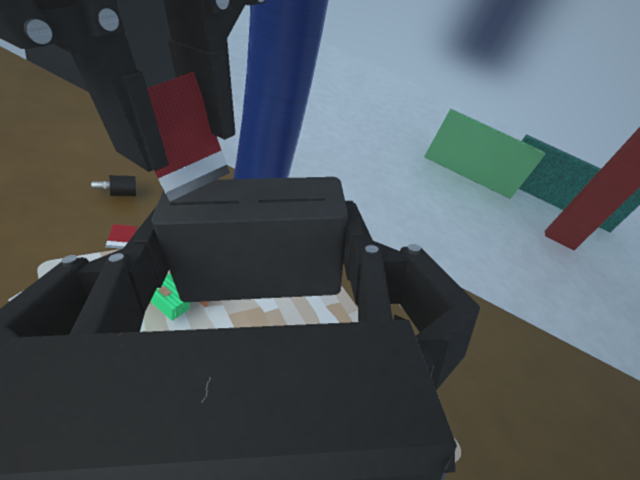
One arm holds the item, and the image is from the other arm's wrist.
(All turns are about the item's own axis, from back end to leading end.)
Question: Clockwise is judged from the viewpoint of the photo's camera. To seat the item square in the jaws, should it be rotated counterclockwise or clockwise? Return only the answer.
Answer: counterclockwise
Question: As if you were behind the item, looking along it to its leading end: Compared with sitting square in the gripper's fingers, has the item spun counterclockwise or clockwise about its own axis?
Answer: clockwise
